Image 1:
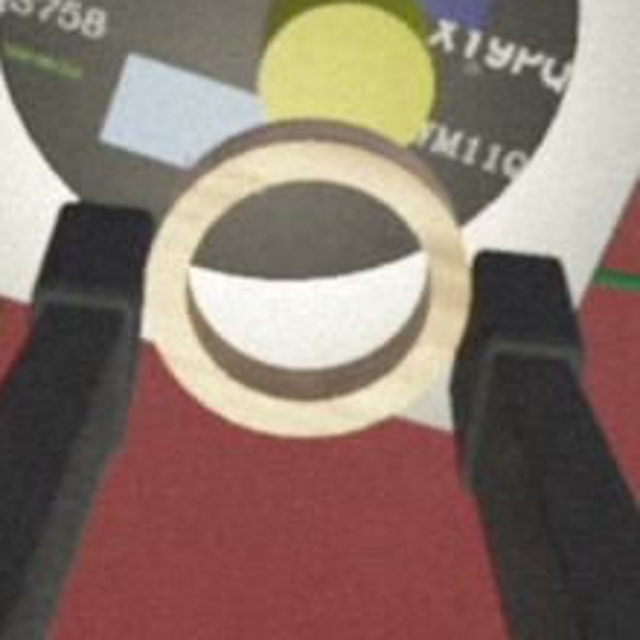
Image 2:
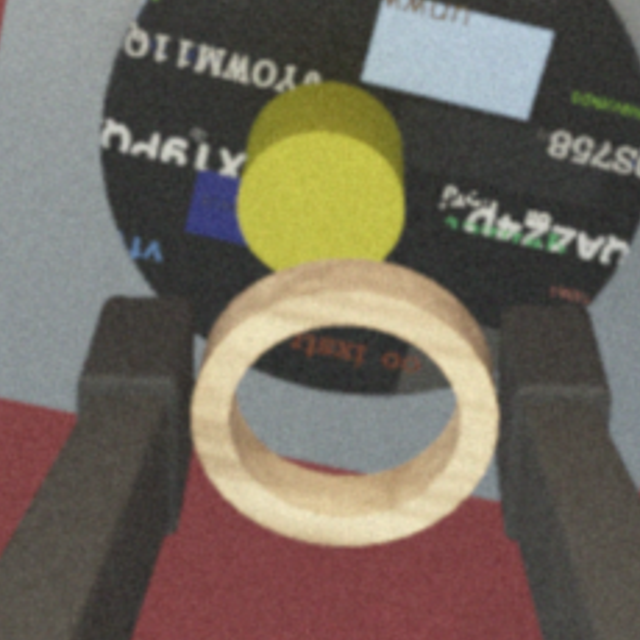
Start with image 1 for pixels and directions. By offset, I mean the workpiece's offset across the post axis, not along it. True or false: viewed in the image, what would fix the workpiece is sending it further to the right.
True
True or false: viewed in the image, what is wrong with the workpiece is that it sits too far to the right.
False
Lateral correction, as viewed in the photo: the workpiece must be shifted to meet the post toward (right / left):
Right
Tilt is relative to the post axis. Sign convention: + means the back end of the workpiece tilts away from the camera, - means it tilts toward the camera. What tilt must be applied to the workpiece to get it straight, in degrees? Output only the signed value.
+2.4
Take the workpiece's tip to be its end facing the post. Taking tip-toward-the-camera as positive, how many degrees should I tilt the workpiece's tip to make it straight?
2.4 degrees
